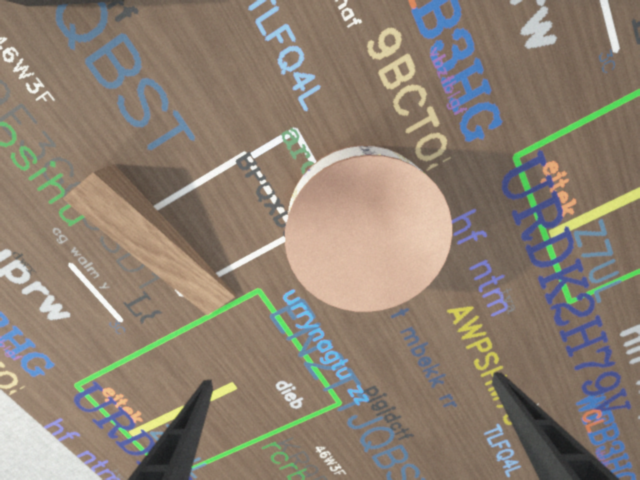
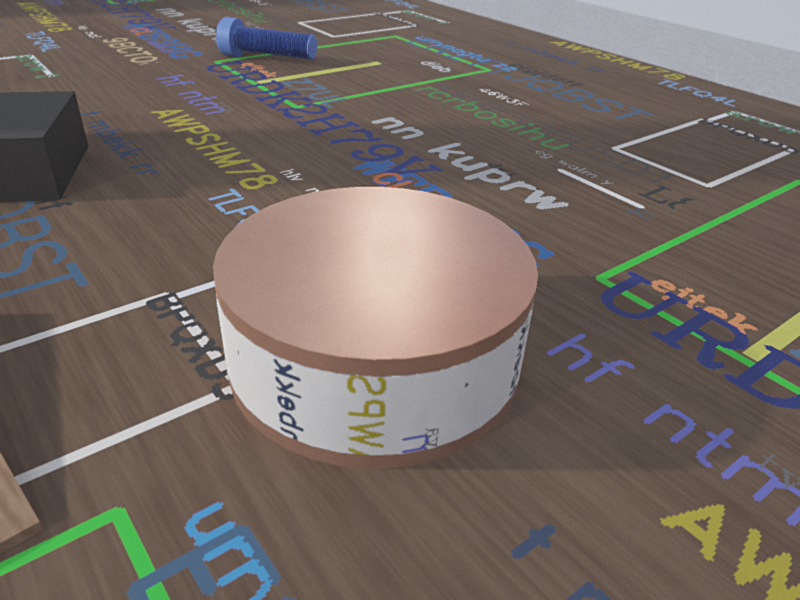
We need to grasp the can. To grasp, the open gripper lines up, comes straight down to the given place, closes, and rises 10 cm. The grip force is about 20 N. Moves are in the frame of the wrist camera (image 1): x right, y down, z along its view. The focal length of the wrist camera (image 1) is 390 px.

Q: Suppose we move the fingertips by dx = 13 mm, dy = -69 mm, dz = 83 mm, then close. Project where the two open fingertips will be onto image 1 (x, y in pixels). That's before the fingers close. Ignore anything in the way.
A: (278, 203) and (450, 199)

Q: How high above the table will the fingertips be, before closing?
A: 13 mm

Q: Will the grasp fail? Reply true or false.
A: false
